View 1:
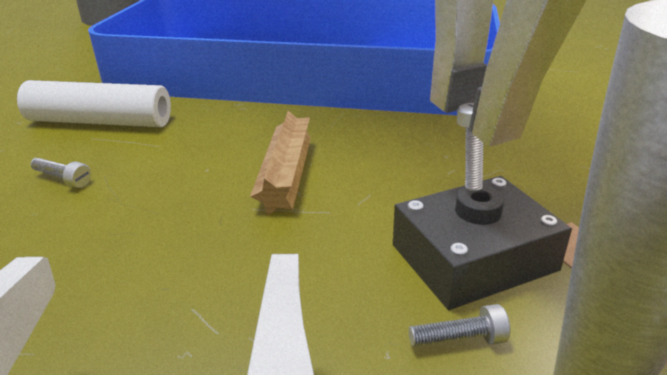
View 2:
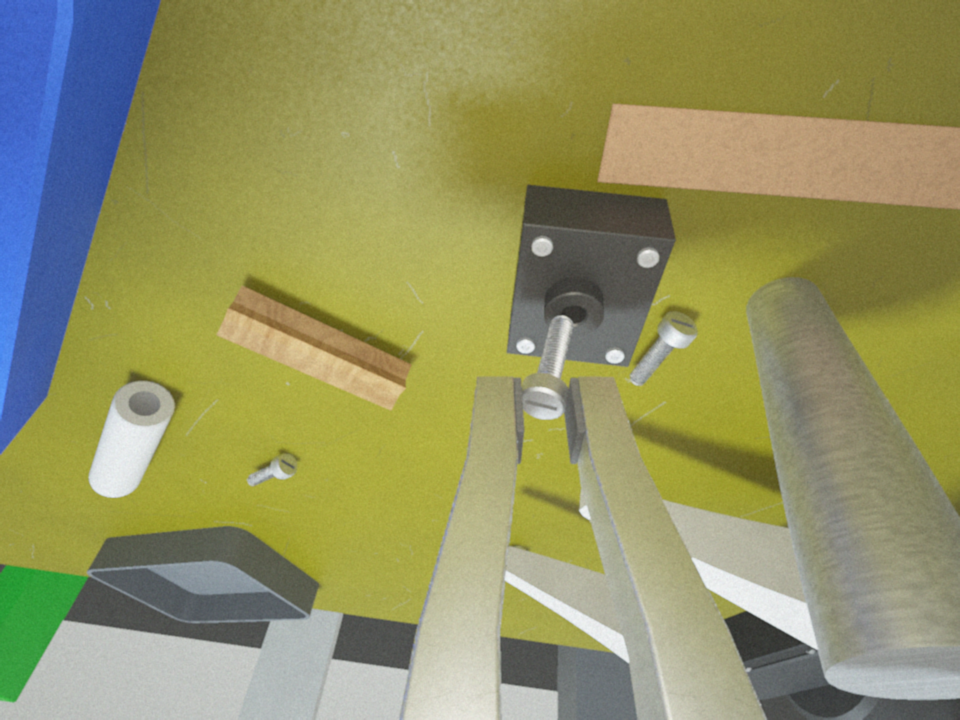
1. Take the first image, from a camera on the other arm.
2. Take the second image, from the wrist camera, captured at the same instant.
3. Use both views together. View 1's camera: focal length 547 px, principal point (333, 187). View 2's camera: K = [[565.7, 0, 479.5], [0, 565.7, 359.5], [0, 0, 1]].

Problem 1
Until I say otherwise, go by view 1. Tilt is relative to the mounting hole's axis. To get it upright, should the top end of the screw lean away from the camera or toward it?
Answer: toward
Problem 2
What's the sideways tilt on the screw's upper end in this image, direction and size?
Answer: Left, 7°
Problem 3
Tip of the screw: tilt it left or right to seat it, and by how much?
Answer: Left by 7°
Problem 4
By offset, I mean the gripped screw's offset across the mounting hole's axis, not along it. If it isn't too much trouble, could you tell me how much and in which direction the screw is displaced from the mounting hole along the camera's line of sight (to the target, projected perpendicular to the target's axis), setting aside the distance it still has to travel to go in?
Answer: 1.5 mm away from the camera
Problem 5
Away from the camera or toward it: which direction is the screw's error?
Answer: Away from the camera.
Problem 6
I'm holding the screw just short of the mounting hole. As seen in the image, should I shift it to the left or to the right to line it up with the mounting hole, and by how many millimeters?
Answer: To the right, 2.7 mm
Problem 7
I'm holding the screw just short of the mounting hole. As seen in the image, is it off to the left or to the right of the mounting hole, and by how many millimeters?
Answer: To the left, 2.7 mm
